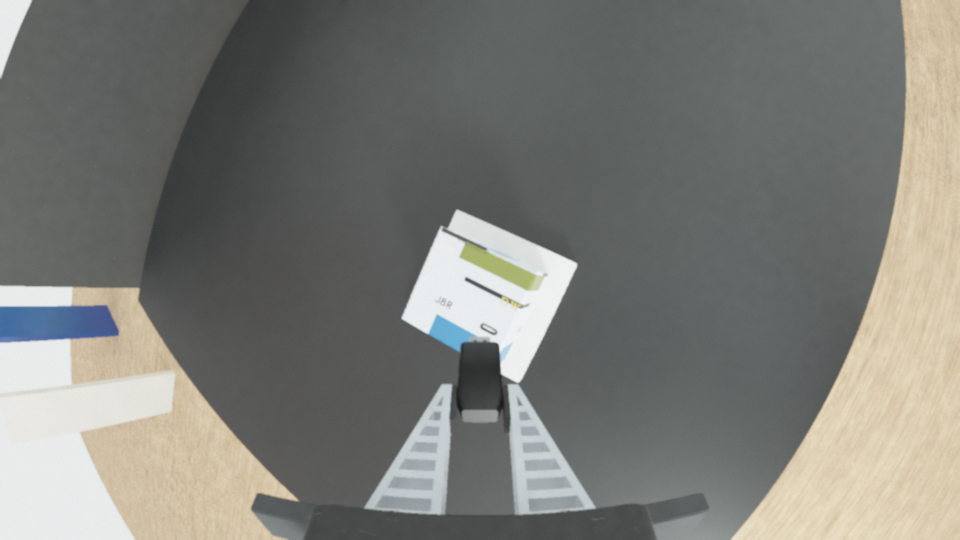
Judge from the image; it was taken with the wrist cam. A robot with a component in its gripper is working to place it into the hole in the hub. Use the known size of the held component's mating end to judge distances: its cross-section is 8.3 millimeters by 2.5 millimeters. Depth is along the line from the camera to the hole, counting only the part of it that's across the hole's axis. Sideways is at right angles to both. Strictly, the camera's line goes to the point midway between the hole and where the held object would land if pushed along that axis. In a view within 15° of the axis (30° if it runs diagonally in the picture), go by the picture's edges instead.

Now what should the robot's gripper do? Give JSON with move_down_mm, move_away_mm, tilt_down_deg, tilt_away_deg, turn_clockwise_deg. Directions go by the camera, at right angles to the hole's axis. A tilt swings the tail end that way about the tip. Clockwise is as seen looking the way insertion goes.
{"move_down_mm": -2.2, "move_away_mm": 4.6, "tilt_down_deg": -32, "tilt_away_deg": 4, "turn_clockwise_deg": 21}

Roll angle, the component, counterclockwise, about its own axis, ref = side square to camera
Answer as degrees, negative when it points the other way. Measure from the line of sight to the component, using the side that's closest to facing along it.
0
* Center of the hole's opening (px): (488, 329)
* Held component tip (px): (480, 338)
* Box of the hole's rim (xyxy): [480, 323, 497, 335]
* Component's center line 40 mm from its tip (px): (480, 413)
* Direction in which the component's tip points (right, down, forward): [0.00, -0.43, 0.90]
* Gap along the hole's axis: 29.1 mm
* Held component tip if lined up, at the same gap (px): (467, 337)
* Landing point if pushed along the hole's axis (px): (499, 329)
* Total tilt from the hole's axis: 32 deg
